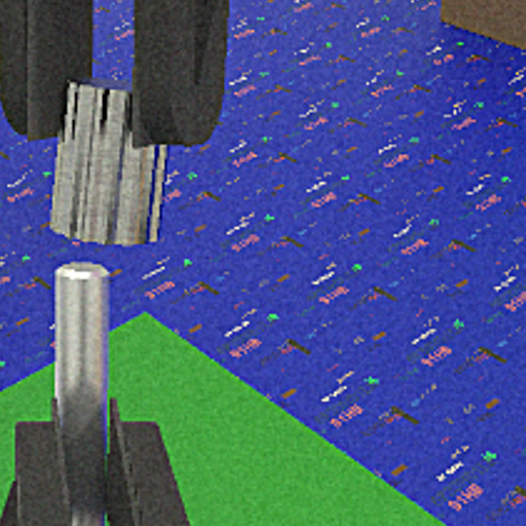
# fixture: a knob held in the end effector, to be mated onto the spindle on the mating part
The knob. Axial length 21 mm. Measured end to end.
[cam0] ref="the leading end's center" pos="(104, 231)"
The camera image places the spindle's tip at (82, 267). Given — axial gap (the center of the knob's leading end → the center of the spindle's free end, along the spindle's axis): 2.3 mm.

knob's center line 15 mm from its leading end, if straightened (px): (105, 124)
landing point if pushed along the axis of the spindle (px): (104, 248)
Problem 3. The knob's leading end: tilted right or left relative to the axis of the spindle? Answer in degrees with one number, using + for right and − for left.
-4.9
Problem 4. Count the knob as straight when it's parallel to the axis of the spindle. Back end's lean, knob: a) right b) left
a
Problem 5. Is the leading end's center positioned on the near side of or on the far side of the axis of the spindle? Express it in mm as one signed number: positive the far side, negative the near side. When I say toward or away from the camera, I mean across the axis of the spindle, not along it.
+13.0
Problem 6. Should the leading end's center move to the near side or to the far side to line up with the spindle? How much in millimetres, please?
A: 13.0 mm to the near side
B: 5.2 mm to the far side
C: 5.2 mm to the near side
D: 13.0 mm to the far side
A
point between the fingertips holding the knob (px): (110, 139)
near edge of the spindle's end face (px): (82, 271)
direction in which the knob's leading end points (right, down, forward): [-0.08, 0.99, 0.15]
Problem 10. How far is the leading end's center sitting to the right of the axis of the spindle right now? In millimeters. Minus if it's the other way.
+2.9
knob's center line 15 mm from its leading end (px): (115, 125)
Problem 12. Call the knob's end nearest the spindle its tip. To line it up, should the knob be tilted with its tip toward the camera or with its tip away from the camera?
Tilt it 2.5° with its tip toward the camera.
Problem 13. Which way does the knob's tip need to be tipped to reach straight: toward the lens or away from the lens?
Toward the lens, by 2.5°.
